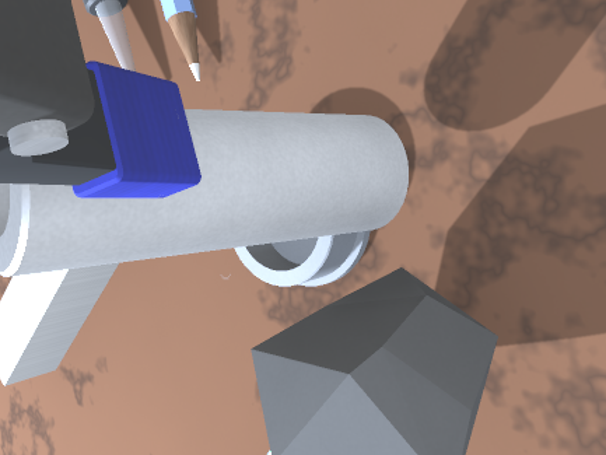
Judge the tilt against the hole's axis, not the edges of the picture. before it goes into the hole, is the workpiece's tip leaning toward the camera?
yes

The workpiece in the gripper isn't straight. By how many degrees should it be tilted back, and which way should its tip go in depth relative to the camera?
13°, tip away from the camera

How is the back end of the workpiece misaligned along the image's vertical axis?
Tilted up

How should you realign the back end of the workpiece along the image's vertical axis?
Tilt it down

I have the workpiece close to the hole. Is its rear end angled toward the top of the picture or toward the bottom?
Top

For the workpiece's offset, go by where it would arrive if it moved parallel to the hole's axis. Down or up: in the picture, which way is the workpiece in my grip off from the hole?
up

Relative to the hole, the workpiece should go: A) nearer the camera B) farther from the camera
B

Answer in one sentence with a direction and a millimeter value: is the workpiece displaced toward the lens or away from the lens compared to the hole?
It is displaced 31.1 mm toward the lens.

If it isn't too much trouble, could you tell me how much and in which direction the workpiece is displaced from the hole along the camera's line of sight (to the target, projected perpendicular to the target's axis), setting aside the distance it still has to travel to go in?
31.1 mm toward the camera
